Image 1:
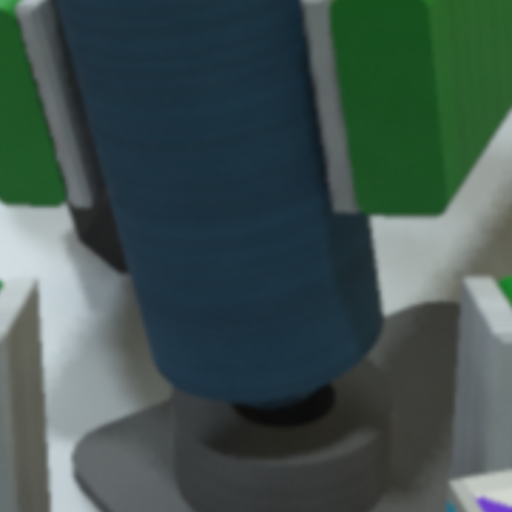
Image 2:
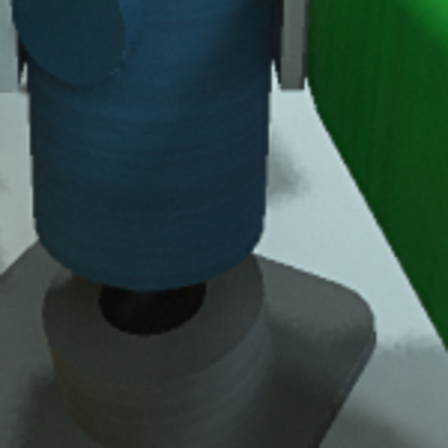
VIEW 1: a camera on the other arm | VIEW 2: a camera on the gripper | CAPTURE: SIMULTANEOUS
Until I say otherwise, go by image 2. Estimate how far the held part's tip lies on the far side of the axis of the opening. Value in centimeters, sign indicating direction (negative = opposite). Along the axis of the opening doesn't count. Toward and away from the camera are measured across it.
0.1
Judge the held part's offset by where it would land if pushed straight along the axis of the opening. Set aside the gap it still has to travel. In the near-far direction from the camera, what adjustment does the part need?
Move it nearer the camera.
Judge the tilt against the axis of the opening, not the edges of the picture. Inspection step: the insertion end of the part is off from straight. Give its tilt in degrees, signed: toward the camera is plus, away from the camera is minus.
3°
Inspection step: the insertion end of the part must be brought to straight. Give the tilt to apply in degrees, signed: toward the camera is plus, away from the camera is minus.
-3°
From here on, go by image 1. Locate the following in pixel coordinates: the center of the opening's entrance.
(282, 395)
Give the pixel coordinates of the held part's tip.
(276, 379)
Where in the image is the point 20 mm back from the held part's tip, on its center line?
(243, 214)
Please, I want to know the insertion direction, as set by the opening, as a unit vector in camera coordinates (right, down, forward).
[0.01, 0.81, 0.59]
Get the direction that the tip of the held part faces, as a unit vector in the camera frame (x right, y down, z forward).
[0.17, 0.79, 0.59]
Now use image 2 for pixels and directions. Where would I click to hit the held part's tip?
(149, 261)
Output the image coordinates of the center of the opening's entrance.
(152, 293)
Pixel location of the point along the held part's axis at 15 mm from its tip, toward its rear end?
(149, 140)
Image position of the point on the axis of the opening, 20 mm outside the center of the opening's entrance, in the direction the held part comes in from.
(121, 140)
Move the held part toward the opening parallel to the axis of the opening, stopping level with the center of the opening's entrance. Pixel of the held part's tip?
(153, 283)
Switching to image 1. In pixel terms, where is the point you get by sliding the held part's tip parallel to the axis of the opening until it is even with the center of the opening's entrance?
(276, 402)
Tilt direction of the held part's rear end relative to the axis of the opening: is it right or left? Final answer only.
left
